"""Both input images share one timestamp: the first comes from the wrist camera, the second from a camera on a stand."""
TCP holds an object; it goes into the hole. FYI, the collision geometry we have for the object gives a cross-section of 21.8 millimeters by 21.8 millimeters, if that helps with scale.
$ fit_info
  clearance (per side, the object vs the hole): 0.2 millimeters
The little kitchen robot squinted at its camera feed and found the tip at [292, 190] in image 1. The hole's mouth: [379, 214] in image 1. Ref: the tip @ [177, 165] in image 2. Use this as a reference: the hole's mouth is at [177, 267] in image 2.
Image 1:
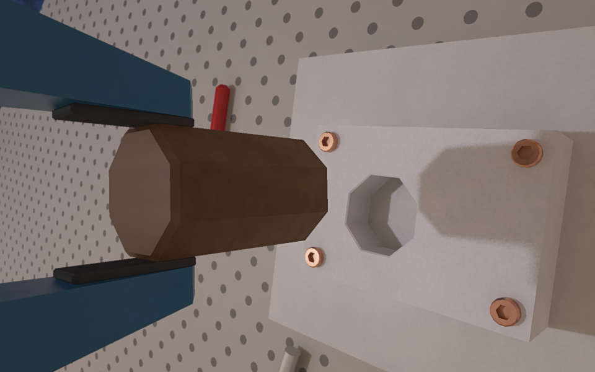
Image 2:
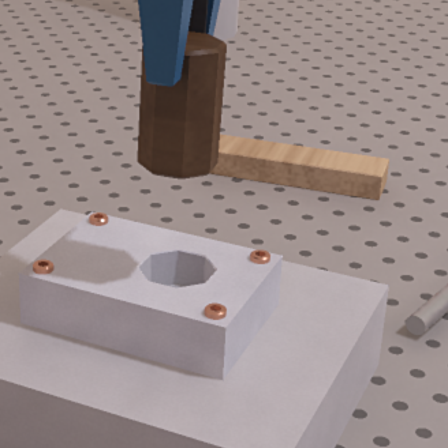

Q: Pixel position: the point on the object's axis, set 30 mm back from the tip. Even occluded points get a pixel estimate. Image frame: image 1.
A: [175, 192]
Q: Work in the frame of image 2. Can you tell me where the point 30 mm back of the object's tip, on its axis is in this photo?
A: [183, 65]
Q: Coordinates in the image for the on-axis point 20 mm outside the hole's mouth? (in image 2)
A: [179, 210]
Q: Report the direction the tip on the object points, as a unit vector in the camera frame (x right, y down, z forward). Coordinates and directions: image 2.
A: [-0.04, 0.91, 0.42]
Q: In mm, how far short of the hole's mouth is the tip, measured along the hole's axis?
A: 37 mm
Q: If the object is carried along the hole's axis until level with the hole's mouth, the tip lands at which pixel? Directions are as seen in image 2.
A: [173, 276]
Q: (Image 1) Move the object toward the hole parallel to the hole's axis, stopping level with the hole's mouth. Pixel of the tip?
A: [377, 195]
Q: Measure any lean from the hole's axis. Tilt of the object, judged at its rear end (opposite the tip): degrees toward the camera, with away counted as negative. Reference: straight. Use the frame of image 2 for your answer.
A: -2.7°
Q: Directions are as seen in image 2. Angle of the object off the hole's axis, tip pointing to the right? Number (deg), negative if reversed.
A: -1.7
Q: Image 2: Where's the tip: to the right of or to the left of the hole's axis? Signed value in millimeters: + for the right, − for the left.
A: -1
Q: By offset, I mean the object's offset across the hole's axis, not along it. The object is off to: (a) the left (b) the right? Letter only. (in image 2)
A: a
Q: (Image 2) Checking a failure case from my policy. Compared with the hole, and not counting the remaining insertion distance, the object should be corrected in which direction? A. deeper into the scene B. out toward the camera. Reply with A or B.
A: A
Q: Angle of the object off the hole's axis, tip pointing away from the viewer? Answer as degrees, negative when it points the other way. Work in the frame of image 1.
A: -0.8
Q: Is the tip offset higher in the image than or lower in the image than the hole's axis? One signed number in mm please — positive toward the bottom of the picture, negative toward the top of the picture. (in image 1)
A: -5
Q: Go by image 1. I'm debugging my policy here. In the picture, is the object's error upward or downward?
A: Upward
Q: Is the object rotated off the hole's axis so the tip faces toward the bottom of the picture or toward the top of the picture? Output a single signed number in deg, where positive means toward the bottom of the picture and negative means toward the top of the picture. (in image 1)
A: -3.1
